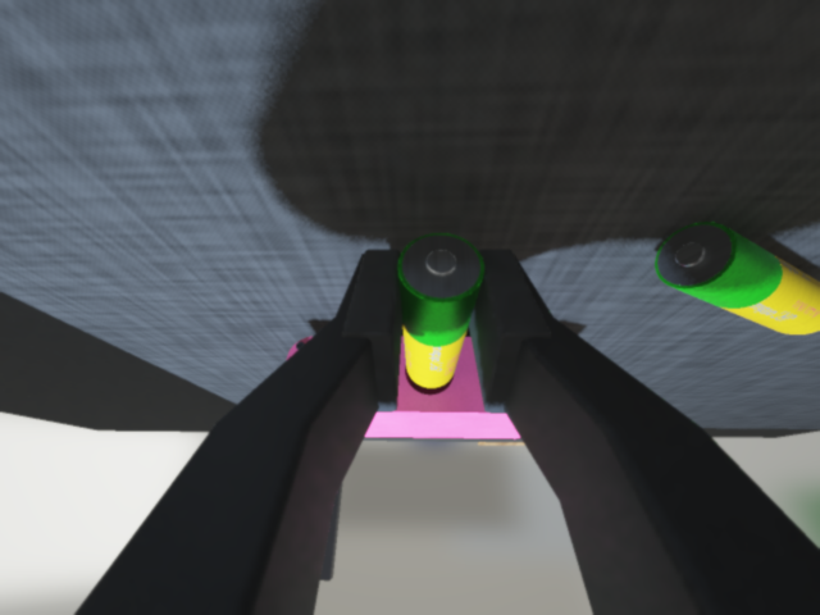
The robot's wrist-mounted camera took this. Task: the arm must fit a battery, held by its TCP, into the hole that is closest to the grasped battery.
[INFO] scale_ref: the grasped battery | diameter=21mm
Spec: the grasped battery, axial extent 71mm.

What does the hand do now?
It's lined up and straight, so slide it straight in.
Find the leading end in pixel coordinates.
[430, 363]
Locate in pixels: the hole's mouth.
[429, 370]
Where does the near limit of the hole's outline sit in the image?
[427, 394]
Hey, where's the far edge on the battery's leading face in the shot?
[433, 341]
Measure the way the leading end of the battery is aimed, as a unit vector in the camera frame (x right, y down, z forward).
[0.02, 0.49, 0.87]
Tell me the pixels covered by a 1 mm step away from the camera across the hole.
2.2
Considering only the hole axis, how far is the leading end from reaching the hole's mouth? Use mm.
7.4 mm
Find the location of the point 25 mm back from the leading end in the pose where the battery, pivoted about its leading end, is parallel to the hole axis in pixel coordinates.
[433, 340]
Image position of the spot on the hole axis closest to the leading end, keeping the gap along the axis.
[430, 364]
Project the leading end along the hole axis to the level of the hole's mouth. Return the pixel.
[430, 369]
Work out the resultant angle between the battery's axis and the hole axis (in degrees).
0°
